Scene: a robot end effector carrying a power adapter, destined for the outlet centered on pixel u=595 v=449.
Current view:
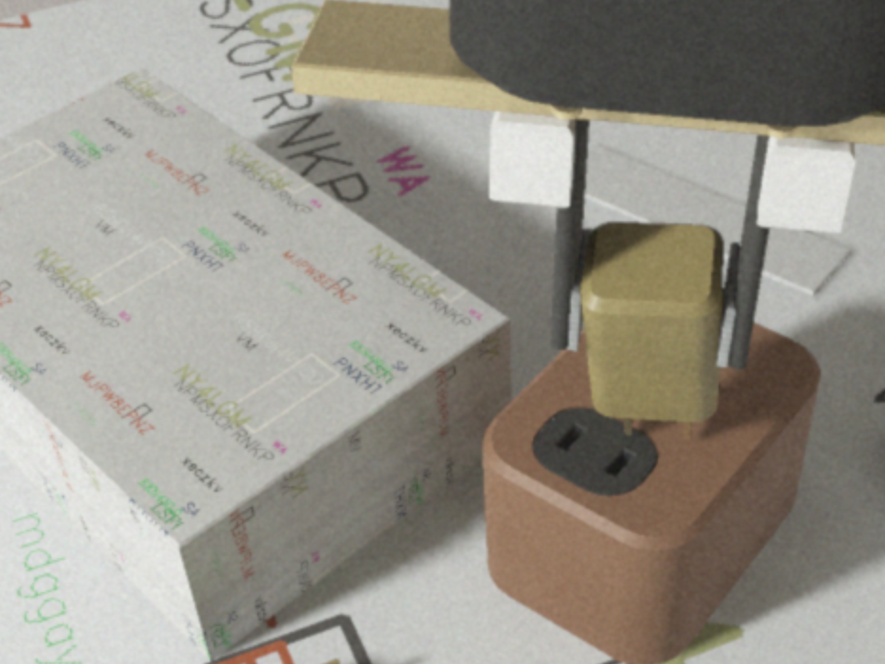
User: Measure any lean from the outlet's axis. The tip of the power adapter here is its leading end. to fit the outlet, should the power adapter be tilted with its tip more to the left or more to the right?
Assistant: left
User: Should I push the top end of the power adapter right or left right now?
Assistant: Right
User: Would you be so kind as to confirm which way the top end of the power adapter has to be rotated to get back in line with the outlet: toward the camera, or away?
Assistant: Away
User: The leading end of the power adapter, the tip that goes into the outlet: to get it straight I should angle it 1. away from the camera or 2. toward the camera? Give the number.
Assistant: 2
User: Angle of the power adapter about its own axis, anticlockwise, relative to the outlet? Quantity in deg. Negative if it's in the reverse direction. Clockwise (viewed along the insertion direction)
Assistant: 28
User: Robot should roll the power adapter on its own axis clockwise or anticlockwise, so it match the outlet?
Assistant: clockwise
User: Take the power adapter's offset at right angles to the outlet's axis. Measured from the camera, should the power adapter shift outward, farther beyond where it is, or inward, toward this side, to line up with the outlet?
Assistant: Inward
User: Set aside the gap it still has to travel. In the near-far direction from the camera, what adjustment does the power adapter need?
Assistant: Move it nearer the camera.
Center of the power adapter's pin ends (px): (658, 425)
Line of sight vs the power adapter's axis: 31°
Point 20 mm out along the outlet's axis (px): (598, 385)
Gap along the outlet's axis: 2.3 mm
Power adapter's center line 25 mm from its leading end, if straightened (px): (666, 342)
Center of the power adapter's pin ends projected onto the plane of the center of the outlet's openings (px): (658, 432)
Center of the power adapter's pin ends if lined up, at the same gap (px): (595, 442)
